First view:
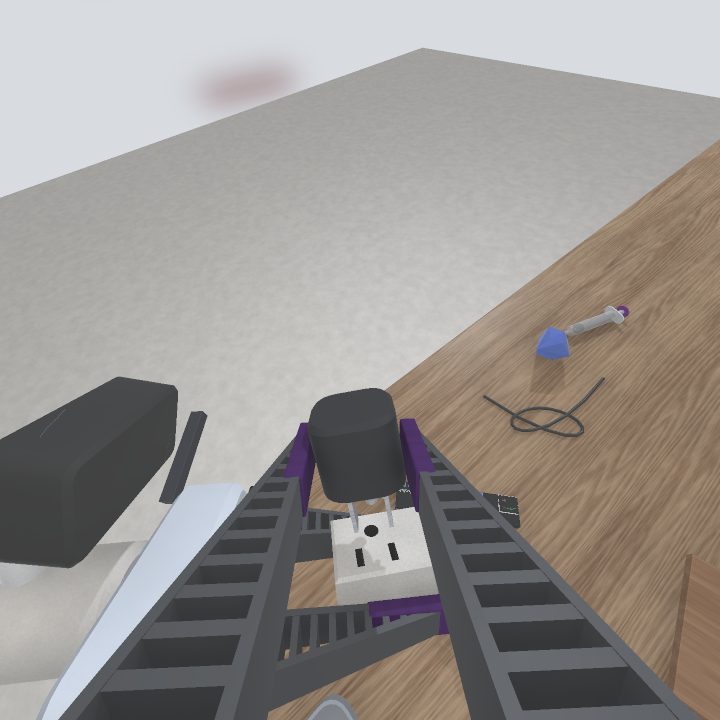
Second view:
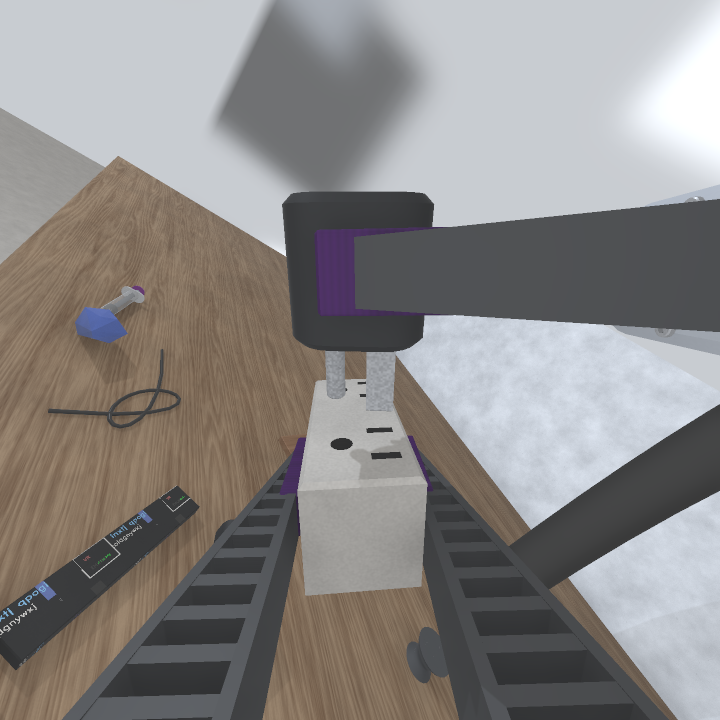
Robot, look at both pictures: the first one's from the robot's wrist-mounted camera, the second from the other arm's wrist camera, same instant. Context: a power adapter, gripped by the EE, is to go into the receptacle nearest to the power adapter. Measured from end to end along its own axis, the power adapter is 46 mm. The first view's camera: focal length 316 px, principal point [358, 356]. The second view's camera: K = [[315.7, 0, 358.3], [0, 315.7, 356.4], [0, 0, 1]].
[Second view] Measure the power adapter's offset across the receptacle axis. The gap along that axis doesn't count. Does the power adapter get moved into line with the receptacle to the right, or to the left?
right
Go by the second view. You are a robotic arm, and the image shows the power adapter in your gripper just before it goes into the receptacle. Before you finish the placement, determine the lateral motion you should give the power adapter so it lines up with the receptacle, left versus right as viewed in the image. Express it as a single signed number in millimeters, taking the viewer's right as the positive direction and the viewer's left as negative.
+1.1 mm
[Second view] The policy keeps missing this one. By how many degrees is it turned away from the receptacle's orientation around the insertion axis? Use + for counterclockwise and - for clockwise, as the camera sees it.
-7°
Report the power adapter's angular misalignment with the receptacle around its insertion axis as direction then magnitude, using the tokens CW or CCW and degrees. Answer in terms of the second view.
CW 7
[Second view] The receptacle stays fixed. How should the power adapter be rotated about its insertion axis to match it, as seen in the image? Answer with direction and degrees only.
counterclockwise 7 degrees
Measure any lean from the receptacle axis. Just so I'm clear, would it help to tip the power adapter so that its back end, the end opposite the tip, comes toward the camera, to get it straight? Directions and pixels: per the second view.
No
